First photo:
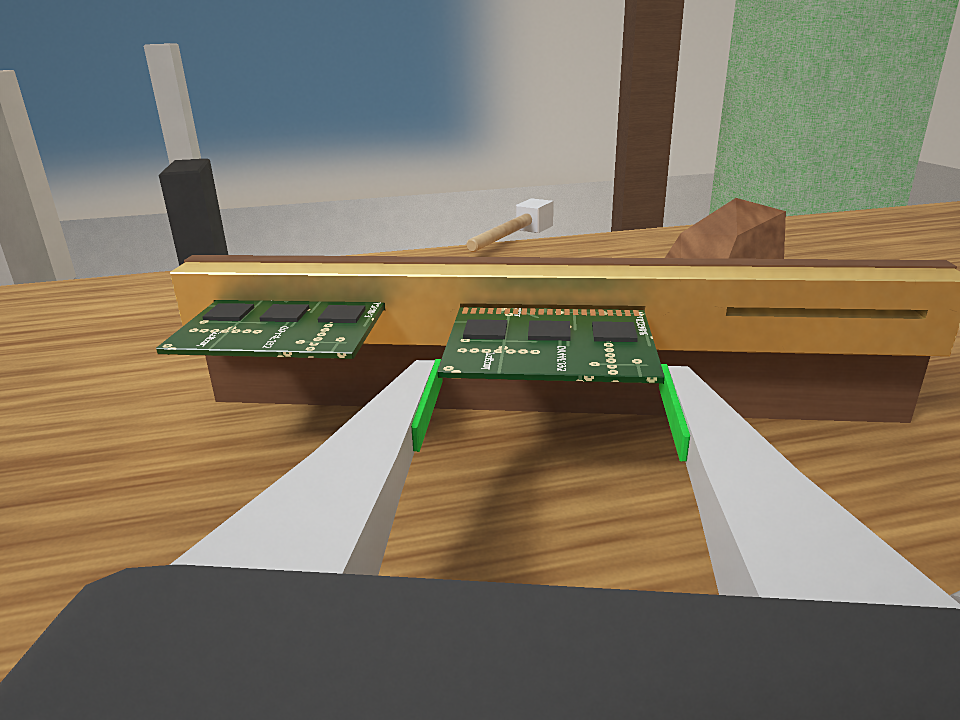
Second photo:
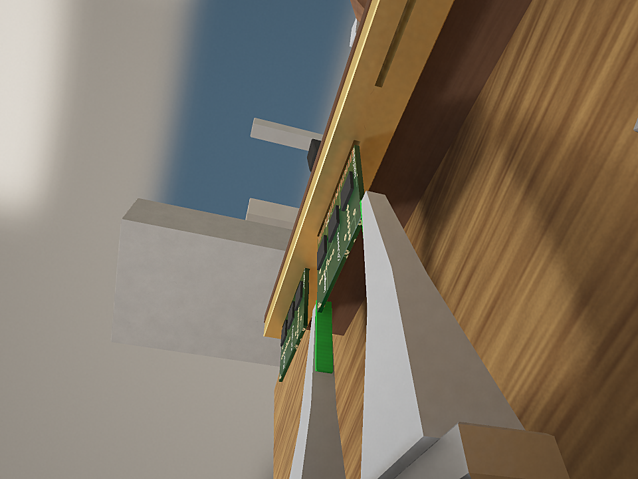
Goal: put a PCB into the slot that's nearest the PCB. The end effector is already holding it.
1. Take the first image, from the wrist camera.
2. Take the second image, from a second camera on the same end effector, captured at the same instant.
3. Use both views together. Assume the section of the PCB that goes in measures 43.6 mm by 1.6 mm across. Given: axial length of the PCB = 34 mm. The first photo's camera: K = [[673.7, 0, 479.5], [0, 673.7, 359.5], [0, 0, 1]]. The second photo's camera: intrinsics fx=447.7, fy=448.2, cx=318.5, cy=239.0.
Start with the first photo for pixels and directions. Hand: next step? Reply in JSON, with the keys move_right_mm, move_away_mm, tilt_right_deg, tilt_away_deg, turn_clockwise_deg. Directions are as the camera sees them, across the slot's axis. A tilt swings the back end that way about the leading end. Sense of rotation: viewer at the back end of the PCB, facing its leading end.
{"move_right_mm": 0.2, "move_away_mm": 0.0, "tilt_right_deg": 0, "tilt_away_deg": 0, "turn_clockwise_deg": 0}
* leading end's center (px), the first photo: (550, 311)
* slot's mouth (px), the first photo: (551, 309)
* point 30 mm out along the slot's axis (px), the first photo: (550, 364)
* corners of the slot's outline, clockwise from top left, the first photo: (460, 303), (645, 305), (644, 314), (460, 311)
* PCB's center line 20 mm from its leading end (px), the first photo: (549, 346)
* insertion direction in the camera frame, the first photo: [0.10, -0.44, 0.89]
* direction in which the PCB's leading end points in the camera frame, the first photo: [0.10, -0.44, 0.89]
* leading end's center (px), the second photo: (336, 196)
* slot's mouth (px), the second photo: (336, 193)
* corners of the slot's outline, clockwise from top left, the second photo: (353, 139), (360, 141), (322, 237), (316, 236)
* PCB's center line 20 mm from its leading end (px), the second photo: (338, 236)
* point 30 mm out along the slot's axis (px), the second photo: (339, 254)
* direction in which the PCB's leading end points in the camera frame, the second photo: [0.00, -0.70, 0.72]
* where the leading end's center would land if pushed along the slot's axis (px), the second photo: (336, 193)
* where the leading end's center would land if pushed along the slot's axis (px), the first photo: (550, 308)
